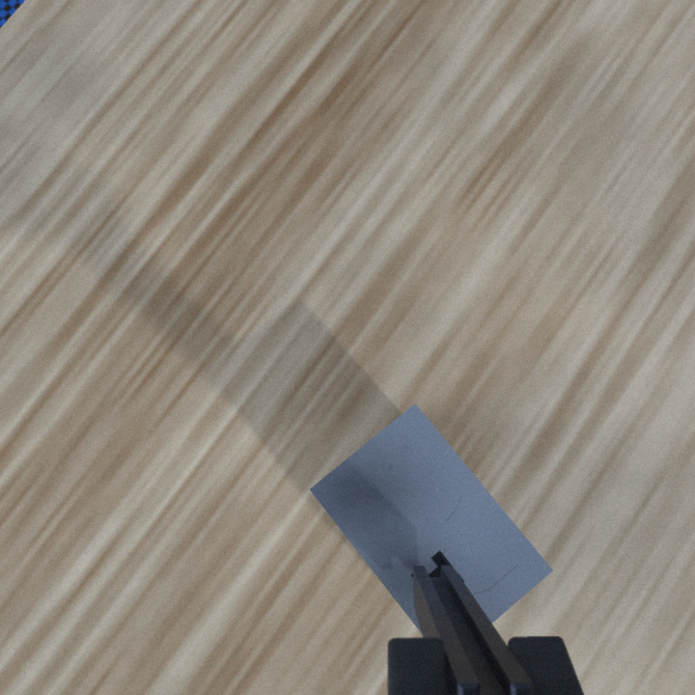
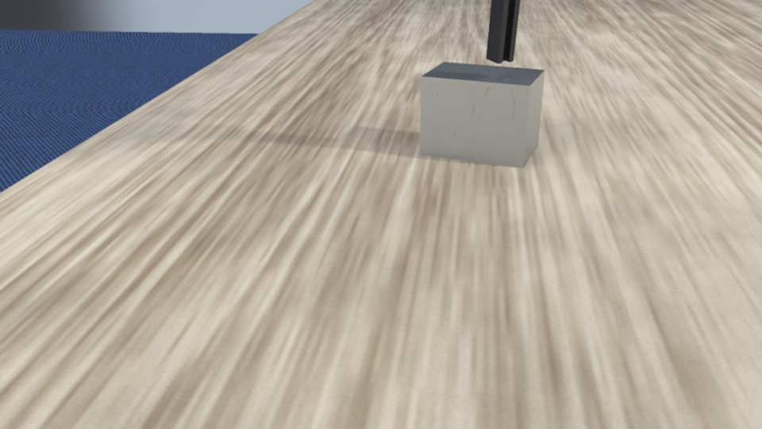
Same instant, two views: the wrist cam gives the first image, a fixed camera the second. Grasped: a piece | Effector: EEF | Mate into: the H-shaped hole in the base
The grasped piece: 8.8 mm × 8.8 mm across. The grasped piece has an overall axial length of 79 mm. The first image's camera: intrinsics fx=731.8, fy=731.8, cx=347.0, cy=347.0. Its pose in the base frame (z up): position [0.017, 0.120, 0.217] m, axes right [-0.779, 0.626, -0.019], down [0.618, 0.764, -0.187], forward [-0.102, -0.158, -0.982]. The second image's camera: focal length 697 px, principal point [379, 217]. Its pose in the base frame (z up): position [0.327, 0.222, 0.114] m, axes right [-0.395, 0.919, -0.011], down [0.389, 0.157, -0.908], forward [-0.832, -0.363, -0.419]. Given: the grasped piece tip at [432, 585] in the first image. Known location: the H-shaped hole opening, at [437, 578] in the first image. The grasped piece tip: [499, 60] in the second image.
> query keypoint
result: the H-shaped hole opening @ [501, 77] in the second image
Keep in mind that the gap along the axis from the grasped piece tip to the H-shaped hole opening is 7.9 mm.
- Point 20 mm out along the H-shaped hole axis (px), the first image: [447, 589]
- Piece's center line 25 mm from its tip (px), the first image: [445, 612]
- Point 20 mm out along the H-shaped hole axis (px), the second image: [503, 32]
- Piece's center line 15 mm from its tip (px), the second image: [503, 27]
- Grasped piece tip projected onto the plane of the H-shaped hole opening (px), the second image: [498, 78]
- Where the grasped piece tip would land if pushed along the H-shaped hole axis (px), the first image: [429, 580]

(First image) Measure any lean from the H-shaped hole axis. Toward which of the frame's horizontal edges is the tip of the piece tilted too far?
Toward the top edge

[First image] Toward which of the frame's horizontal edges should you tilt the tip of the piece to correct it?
Toward the bottom edge

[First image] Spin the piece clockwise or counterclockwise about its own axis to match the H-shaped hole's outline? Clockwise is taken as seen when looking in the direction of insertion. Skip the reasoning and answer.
Counterclockwise

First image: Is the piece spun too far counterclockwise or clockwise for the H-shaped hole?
Clockwise

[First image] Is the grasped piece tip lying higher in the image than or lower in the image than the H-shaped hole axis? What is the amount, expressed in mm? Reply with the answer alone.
0.6 mm lower

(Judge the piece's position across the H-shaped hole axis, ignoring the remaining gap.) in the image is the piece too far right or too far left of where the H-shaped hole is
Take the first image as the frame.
too far left

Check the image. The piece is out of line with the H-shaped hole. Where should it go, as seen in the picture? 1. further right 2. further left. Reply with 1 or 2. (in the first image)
1

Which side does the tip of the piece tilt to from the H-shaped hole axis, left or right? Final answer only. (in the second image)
Left

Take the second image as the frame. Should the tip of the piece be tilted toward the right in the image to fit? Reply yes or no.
yes

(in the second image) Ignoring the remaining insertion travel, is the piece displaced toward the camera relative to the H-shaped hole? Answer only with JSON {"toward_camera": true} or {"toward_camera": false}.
{"toward_camera": true}
